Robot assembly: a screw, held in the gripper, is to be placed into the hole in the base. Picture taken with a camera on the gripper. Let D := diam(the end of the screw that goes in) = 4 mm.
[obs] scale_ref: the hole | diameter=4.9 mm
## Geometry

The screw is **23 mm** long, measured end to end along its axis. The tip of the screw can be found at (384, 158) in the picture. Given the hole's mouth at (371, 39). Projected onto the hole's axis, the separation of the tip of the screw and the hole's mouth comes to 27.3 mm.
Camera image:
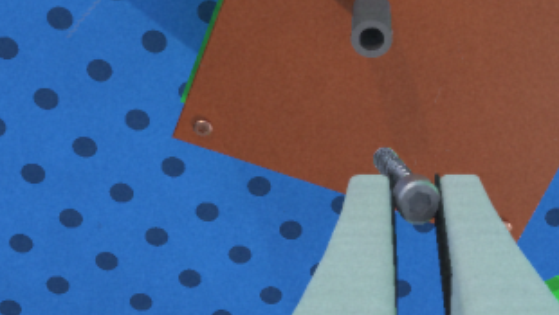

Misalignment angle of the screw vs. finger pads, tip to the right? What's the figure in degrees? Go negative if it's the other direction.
-11
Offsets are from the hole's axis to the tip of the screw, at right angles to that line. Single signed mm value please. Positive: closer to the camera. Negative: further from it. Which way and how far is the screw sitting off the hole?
-9
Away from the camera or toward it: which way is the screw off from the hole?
away
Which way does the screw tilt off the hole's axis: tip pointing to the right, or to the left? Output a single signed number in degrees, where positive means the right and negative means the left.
-12
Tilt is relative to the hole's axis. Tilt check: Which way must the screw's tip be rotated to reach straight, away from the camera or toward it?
The tip must be rotated 17° toward the camera.
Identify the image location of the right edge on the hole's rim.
(384, 38)
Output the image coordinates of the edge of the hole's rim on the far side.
(371, 50)
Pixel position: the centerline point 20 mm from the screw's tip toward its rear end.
(413, 195)
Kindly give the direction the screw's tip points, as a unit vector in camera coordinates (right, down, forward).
[-0.24, -0.06, 0.97]
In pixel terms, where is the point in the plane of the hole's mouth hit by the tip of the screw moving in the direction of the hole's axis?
(382, 80)
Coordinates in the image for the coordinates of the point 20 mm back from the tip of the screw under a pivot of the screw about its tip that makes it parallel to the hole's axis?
(386, 236)
